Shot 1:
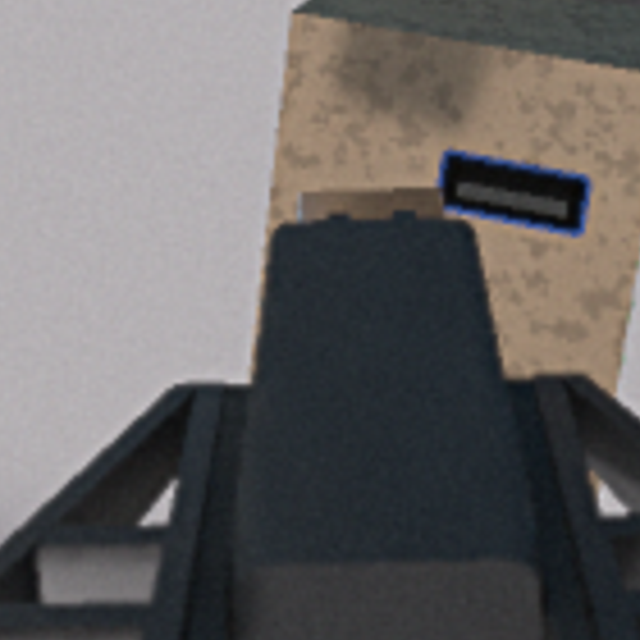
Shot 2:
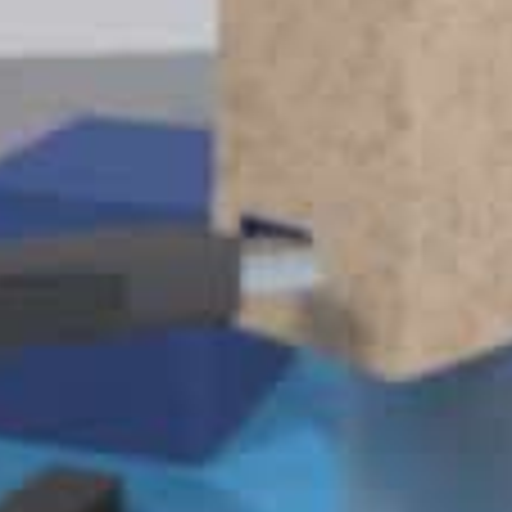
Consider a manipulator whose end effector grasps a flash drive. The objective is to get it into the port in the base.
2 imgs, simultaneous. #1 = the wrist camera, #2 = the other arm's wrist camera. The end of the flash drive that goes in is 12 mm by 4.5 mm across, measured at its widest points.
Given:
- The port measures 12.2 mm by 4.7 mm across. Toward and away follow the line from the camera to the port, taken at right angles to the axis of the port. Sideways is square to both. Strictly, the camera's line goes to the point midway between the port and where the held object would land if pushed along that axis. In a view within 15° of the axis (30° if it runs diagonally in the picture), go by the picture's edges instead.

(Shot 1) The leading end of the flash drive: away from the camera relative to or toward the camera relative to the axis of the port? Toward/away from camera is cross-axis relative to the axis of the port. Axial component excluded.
away
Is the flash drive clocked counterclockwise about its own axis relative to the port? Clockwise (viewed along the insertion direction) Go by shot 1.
yes
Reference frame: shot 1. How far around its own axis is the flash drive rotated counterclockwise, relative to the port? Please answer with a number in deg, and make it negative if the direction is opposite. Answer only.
9
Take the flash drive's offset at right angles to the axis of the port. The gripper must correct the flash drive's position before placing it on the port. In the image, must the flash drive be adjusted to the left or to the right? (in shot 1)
To the right
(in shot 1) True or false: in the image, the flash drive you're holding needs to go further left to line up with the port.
False
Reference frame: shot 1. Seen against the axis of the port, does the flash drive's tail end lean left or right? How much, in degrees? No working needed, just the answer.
13 degrees right
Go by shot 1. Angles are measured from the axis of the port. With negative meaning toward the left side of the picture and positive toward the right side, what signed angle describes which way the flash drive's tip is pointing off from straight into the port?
-13°
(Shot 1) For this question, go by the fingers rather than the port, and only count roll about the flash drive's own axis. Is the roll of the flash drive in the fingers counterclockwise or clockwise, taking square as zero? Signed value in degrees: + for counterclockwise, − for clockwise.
0
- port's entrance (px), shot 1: [512, 192]
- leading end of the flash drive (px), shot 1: [371, 213]
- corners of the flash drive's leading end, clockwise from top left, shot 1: [299, 190], [442, 185], [443, 235], [301, 239]
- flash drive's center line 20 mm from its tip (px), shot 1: [376, 329]
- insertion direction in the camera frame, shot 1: [0.24, -0.15, 0.96]
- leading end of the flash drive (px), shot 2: [297, 260]
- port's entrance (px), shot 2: [274, 242]
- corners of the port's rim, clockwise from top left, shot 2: [241, 214], [309, 234], [308, 271], [241, 249]
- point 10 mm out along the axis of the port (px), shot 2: [216, 257]
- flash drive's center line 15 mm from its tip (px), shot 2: [187, 272]
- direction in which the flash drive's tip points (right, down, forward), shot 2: [0.84, -0.02, 0.55]
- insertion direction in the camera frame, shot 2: [0.69, -0.09, 0.71]
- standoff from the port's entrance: 7.0 mm
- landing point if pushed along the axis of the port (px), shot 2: [337, 248]
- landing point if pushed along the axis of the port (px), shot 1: [387, 186]
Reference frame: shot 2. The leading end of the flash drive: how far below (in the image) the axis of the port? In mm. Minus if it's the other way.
2.8
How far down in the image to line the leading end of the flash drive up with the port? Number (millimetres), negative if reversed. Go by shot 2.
-2.8
